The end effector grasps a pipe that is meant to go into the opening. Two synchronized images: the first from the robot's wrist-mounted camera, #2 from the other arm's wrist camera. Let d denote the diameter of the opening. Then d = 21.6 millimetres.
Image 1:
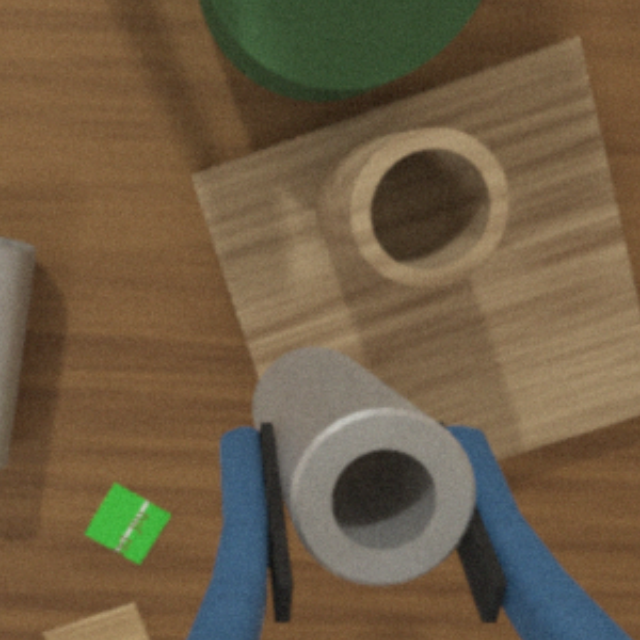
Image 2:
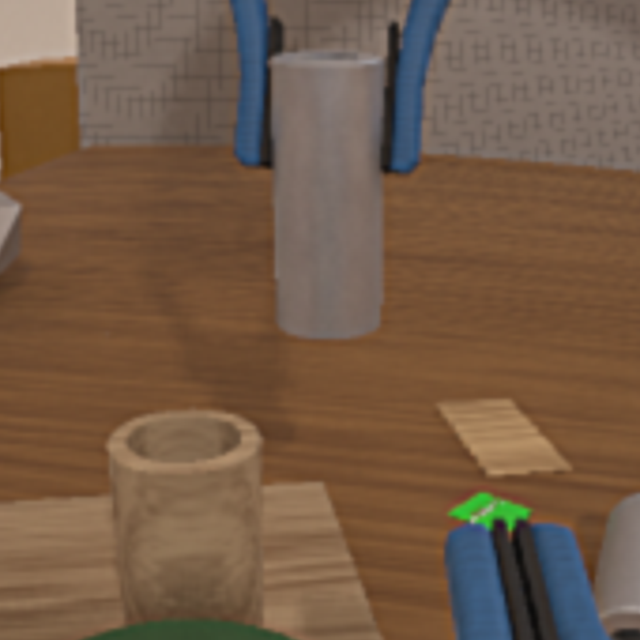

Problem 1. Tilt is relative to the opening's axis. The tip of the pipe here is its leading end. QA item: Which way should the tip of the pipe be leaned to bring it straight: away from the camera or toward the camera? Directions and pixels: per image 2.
The tip should be leaned 3.3° toward the camera.

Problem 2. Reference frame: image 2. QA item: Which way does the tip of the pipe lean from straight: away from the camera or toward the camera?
The tip leans 3.3° away from the camera.

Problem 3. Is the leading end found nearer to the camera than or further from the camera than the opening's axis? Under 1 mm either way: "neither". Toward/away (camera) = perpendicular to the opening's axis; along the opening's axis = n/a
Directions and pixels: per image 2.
Further

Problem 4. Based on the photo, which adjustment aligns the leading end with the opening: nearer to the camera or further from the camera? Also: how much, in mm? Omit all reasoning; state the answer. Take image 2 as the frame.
27.5 mm nearer

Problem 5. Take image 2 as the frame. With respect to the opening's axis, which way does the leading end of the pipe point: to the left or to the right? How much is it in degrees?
1.3° right

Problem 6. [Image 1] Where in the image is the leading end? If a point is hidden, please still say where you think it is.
(313, 407)

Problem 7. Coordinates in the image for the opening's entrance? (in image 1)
(430, 210)

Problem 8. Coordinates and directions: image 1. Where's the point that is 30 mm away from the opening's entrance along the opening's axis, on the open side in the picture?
(484, 218)

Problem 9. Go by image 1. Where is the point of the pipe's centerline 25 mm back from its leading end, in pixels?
(338, 440)

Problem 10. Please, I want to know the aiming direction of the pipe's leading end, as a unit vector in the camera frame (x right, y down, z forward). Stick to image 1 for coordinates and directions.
[0.01, -0.19, 0.98]

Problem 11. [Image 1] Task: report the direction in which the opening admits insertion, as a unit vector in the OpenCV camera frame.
[0.02, -0.25, 0.97]

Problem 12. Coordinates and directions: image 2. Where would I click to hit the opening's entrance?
(184, 438)

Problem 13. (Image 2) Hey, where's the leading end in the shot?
(328, 320)

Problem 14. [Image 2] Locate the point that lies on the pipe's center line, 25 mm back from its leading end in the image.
(328, 202)

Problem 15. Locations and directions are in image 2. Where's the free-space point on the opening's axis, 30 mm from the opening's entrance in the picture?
(177, 282)

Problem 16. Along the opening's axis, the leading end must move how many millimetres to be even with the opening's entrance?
13.8 mm

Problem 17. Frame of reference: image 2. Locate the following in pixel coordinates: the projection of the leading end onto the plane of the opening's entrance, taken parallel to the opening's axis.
(328, 382)

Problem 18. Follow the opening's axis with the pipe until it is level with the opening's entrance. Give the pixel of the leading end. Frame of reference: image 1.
(303, 388)

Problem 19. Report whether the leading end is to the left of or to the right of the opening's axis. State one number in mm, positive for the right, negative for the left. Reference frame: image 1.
-21.6

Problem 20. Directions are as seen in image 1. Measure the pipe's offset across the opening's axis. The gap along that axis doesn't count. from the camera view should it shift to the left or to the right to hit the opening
to the right
